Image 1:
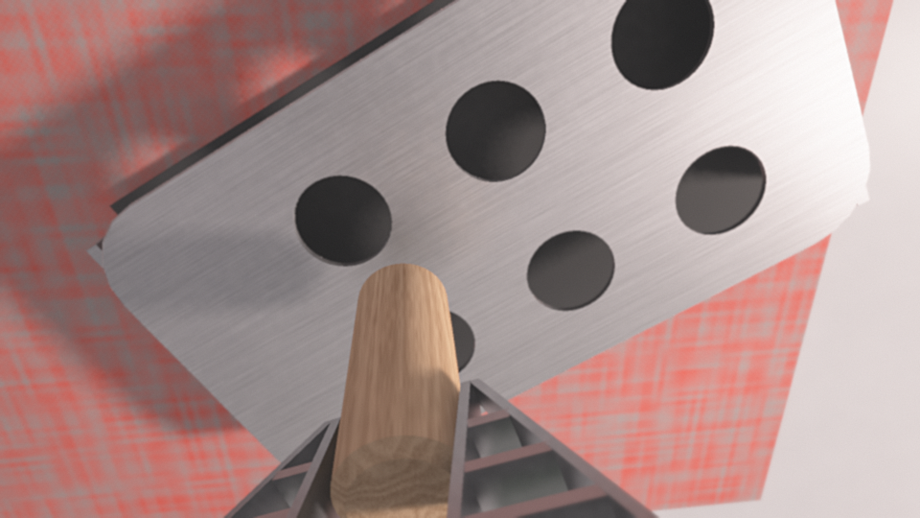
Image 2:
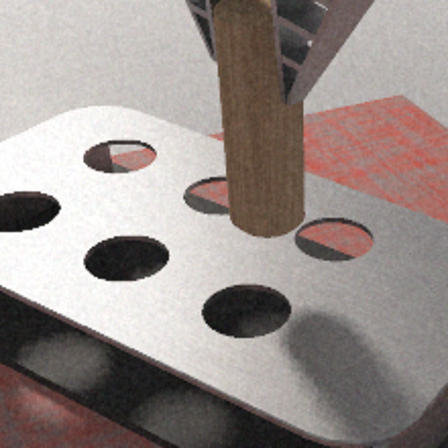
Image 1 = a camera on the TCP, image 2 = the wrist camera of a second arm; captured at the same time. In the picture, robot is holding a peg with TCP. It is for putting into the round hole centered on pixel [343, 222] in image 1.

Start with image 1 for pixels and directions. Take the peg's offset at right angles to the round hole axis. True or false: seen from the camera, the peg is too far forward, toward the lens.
False
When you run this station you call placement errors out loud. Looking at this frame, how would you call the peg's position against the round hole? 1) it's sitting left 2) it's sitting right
2
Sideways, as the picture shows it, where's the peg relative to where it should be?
Too far right
